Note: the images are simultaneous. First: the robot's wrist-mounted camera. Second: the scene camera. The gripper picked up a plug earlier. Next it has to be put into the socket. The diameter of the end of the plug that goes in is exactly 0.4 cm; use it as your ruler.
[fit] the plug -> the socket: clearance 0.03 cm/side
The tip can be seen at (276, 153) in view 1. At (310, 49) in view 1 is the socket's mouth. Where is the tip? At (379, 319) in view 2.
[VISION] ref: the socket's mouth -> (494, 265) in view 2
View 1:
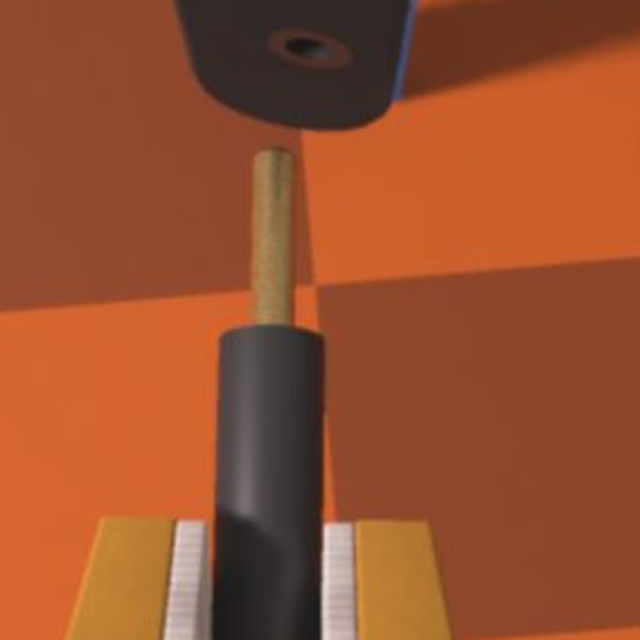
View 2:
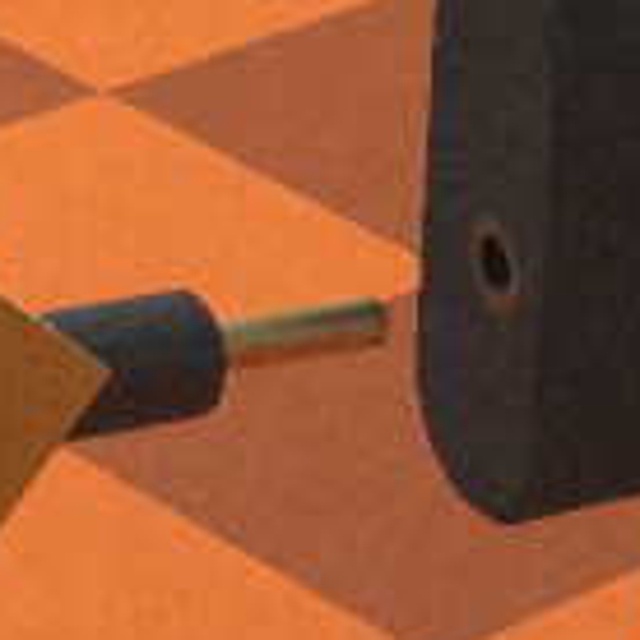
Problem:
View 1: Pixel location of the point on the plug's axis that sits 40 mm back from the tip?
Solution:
(267, 585)

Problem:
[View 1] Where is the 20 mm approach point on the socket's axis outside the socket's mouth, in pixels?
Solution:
(269, 266)

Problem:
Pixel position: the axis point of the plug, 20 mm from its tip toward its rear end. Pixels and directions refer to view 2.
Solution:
(164, 357)

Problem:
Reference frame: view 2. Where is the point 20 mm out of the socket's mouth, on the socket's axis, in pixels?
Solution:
(256, 313)

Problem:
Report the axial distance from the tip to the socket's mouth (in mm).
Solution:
8.8 mm

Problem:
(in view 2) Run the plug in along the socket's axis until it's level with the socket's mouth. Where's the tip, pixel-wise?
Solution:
(481, 298)

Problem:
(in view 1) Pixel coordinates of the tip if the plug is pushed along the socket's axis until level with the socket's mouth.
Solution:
(293, 62)

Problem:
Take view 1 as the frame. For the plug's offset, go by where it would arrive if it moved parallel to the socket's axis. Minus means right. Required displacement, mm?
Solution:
-1.3 mm

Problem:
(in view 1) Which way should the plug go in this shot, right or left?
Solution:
It should go right.

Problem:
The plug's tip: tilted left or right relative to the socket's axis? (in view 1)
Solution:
left

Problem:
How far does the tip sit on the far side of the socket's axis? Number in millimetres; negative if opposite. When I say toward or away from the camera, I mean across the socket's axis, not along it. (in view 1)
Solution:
3.8

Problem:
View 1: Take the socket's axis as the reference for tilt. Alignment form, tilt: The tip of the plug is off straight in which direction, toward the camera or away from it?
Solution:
The tip is off straight by 8° away from the camera.

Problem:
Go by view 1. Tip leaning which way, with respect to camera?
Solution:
Away from the camera.

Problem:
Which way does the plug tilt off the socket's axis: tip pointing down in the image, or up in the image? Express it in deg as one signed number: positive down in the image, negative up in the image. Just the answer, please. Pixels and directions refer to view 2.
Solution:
1
